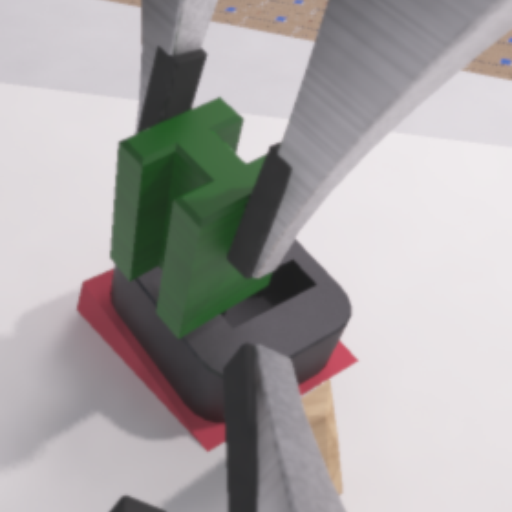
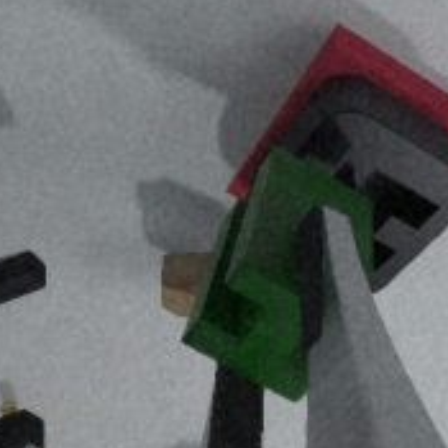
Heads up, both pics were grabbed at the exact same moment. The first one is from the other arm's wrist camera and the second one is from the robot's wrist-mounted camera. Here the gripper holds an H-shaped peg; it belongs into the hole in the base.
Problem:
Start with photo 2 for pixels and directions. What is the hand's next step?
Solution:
Tilt the H-shaped peg's tail end 3° right, pivoting on its tip. Turn it 3° clockwise, as seen from its tail end. Shift the H-shaped peg 18.9 mm right and 11.6 mm farther from the camera. Then guide it straight in.

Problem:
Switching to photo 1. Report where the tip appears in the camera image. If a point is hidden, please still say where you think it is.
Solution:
(188, 274)

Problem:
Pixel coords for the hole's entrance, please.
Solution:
(241, 267)

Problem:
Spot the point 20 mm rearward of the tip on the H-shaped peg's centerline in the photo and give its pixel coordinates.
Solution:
(197, 224)

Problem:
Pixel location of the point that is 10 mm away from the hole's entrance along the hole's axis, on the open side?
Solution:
(249, 243)

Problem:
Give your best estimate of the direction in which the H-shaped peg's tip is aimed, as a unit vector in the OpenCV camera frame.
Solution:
[-0.10, 0.66, 0.74]

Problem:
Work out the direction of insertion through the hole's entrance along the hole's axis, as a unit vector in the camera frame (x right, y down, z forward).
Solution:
[-0.15, 0.69, 0.71]

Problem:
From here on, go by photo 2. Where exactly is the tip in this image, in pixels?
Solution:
(296, 207)

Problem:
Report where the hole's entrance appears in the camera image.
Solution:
(364, 216)

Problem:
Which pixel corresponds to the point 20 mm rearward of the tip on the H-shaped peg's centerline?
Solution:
(286, 258)

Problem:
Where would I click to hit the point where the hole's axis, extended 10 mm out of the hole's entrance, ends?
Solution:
(366, 240)

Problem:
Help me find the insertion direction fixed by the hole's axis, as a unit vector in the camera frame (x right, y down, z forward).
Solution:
[0.09, -0.47, 0.88]

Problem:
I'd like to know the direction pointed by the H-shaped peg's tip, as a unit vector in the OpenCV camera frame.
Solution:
[0.15, -0.44, 0.89]

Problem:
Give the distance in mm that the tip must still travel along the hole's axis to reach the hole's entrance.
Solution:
11.3 mm

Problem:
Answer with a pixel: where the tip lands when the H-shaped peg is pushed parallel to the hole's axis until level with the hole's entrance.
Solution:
(298, 182)

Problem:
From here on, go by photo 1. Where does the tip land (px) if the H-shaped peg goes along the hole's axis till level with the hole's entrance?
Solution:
(181, 300)

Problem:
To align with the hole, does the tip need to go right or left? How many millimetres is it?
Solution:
13.2 mm right
